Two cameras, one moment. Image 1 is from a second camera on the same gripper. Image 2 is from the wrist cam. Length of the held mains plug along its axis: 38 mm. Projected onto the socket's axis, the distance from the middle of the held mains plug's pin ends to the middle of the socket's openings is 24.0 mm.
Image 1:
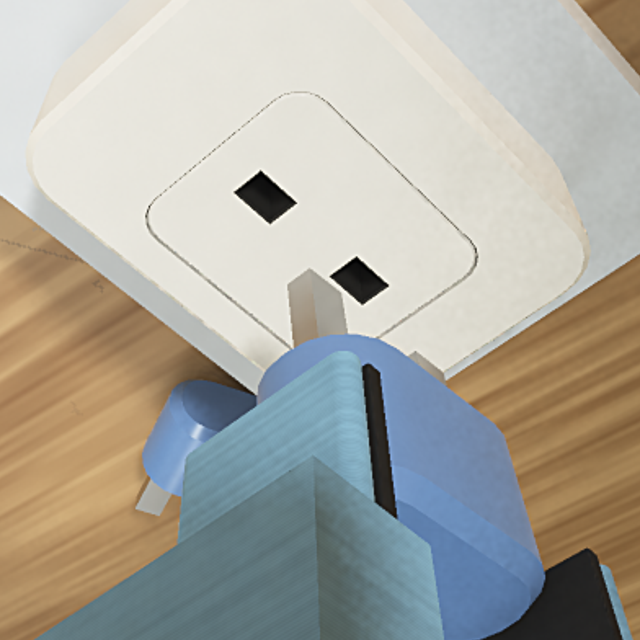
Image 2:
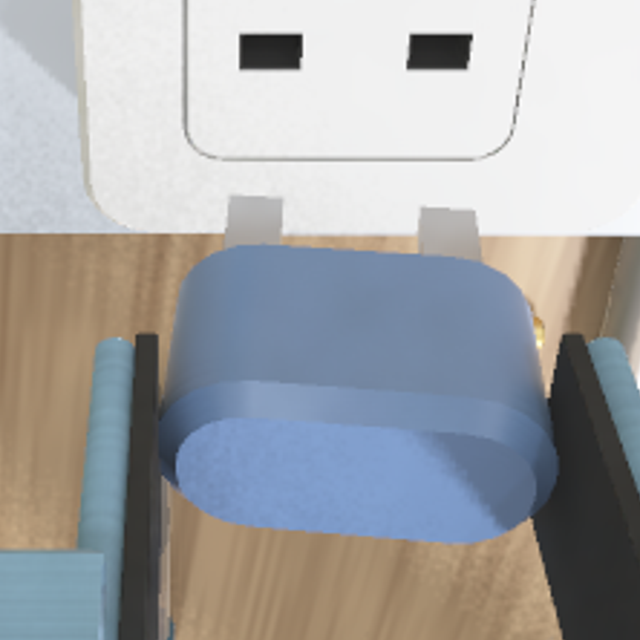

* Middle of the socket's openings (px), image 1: (313, 240)
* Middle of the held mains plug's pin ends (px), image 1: (367, 327)
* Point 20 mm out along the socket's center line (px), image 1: (317, 323)
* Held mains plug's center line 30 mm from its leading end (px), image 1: (402, 515)
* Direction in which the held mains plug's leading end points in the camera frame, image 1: [-0.06, -0.57, 0.82]
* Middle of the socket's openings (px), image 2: (355, 51)
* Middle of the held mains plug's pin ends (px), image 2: (350, 212)
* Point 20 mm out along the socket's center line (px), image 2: (373, 146)
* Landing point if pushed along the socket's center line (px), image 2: (331, 93)
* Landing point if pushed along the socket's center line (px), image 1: (356, 226)

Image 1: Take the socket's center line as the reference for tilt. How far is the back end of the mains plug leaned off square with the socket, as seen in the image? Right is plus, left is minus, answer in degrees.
3°

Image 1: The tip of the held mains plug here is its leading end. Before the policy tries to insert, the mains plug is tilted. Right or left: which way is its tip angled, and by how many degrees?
Left, 3 degrees

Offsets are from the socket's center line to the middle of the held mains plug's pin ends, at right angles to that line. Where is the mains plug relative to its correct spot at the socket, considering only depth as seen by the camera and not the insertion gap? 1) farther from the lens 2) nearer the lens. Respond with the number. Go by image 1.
2

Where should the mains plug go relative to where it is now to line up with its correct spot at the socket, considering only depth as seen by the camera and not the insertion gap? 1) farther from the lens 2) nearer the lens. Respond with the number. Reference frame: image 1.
1

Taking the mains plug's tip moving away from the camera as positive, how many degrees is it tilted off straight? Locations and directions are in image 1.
-5°

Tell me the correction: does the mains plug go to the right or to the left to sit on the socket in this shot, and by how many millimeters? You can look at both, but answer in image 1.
To the left, 6.9 millimeters

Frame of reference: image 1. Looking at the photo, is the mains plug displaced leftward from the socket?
No
